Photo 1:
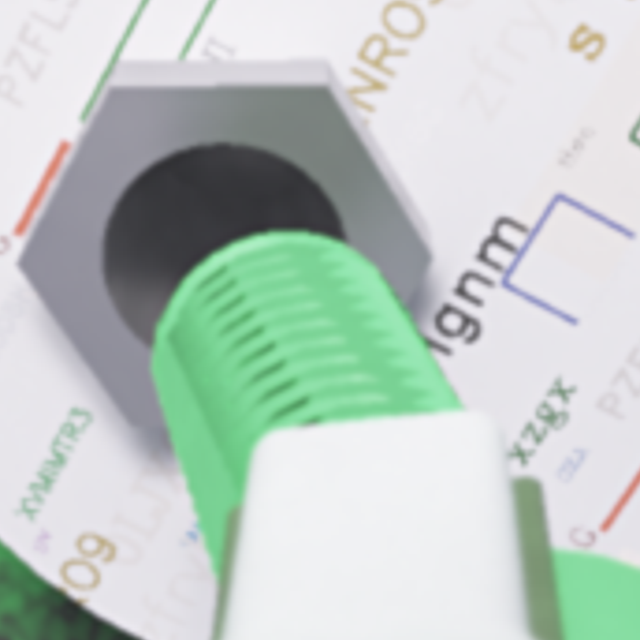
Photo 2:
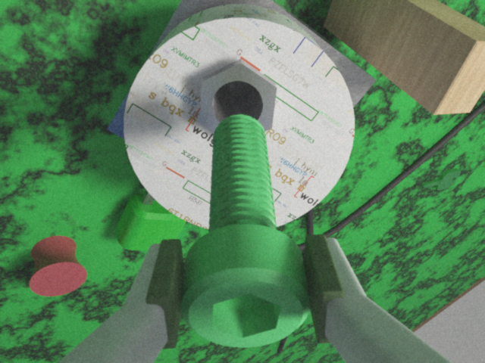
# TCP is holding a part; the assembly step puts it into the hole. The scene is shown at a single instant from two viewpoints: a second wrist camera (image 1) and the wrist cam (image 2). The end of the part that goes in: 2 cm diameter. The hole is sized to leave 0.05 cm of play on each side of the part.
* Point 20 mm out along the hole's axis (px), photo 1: (218, 358)
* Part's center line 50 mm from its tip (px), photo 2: (242, 231)
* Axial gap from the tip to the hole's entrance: 20.8 mm
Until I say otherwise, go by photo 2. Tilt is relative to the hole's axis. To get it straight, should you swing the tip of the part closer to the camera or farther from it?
farther
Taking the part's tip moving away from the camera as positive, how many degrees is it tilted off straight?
-10°
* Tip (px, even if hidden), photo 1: (281, 350)
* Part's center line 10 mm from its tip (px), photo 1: (304, 403)
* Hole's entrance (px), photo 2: (237, 105)
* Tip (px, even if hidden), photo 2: (239, 136)
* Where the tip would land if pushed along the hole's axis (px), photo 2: (238, 117)
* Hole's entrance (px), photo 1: (225, 261)
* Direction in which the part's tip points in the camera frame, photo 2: [-0.02, -0.63, 0.78]
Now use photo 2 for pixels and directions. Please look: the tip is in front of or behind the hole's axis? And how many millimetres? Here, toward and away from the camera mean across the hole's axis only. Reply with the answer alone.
Behind, 4.9 mm
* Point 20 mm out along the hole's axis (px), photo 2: (238, 123)
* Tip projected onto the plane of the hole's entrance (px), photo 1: (282, 250)
